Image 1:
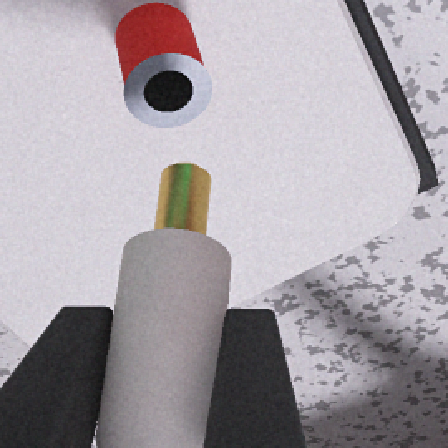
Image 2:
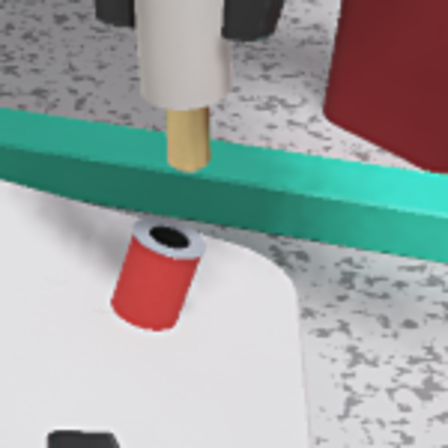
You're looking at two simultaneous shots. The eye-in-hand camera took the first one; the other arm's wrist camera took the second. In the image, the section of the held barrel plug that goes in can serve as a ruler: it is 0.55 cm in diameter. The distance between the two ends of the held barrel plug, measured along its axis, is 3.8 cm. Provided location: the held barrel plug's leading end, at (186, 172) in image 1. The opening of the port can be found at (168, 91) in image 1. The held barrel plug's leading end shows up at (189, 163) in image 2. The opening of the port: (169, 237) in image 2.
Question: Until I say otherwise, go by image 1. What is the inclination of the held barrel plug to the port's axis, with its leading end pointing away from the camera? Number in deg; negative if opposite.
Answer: -13
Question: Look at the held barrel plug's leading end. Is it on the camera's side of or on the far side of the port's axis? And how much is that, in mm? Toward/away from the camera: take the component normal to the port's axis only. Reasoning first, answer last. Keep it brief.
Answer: Image 1: leading end at (186, 172), port at (168, 91)
Image 2: leading end at (189, 163), port at (169, 237)
Let g be the gap along the axis, d the offset away from image 1's camera, and s the offset to the right in image 1
s ≈ -0.3 mm
In image 1 it looks 8.9 mm out along the axis: 0.57 g + 0.82 d = 8.9
In image 2 it looks 9.7 mm out along the axis: 0.89 g - 0.45 d - 0.07 s = 9.7
Solving: g = 12.1 mm, d = 2.4 mm
Answer: Far side, 2.4 mm
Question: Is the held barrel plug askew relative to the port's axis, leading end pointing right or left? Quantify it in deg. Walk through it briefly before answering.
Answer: Leading end at (186, 172)
30 mm back along its center line: (158, 432)
If it were straight, that would be at (241, 383)
The difference has a component of 96.1 px left
At about 11.24 px/mm, that's 96.1 / 11.24 = 8.5 mm
Its tail end leans asin(8.5 / 30) = 16° that way, so its leading end points right
Answer: Right, 16 degrees
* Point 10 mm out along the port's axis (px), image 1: (182, 142)
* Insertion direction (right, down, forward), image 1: [-0.26, -0.66, 0.70]
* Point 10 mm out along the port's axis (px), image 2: (192, 172)
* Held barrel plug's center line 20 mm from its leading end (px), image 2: (183, 19)
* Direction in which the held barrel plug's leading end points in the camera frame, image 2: [0.14, 0.78, 0.61]
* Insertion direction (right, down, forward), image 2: [-0.21, 0.81, 0.55]
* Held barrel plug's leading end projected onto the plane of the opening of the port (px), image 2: (162, 243)
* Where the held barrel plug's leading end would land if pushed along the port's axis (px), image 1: (170, 108)
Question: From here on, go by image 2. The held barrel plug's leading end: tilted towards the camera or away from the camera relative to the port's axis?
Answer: Away
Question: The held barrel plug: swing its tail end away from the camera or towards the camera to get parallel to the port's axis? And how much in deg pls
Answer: Away, 10 degrees
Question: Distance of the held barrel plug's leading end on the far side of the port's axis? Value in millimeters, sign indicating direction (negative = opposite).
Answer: -2.3
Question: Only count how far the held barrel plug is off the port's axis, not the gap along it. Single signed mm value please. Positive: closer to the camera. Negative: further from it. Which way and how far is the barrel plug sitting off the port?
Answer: 2.3
